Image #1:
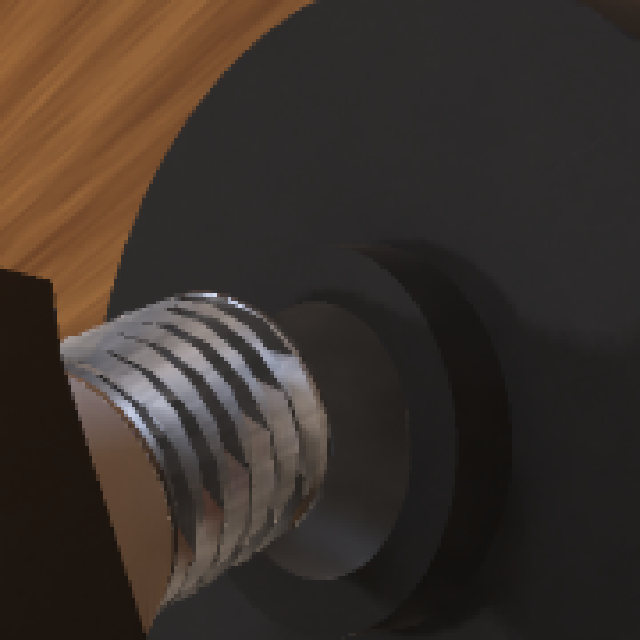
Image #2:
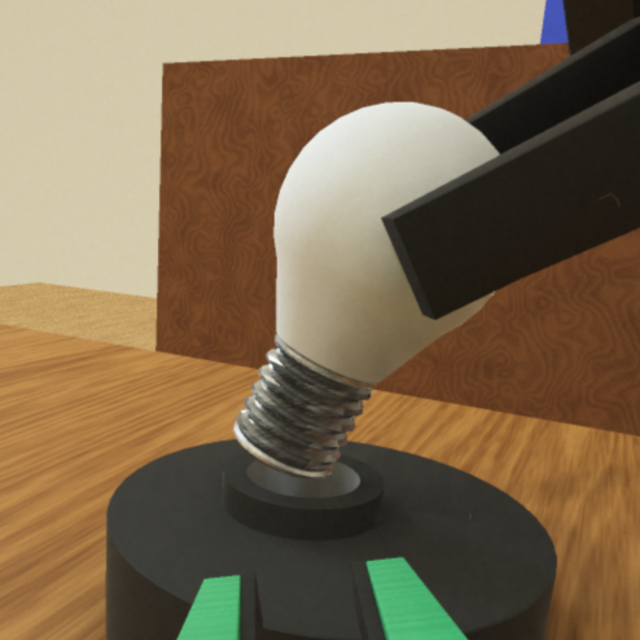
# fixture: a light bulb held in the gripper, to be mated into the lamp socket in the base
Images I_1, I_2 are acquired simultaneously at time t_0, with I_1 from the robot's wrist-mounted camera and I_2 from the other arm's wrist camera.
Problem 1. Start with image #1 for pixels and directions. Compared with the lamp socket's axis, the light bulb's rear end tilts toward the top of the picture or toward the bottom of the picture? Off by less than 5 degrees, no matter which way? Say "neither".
down
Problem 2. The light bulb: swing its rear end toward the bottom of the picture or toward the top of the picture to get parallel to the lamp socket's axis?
up
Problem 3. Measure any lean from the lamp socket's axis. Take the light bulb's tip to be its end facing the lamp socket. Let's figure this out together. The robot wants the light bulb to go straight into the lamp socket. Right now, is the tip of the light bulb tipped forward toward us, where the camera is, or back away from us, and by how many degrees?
Back away from us, 13 degrees.
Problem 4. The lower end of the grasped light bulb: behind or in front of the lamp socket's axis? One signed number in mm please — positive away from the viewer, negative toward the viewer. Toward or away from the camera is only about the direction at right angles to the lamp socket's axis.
5
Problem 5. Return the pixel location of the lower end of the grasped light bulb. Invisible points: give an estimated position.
(226, 414)
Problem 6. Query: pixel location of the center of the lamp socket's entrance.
(312, 441)
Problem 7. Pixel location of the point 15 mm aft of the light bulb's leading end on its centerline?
(130, 465)
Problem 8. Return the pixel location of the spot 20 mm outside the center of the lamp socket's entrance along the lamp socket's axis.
(145, 449)
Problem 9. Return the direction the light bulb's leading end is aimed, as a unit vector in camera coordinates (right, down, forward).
[0.65, -0.22, 0.72]
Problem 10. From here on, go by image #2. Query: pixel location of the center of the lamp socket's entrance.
(303, 474)
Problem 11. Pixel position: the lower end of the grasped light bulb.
(280, 450)
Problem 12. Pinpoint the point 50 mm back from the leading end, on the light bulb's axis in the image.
(377, 256)
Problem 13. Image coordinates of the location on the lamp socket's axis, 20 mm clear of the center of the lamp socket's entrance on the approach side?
(309, 394)
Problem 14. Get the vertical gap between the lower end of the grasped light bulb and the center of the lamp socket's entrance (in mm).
6 mm
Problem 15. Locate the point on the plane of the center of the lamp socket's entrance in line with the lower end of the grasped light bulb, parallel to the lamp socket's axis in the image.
(278, 475)
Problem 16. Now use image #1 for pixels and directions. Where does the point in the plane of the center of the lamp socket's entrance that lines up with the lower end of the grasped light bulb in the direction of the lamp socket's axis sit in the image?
(275, 412)
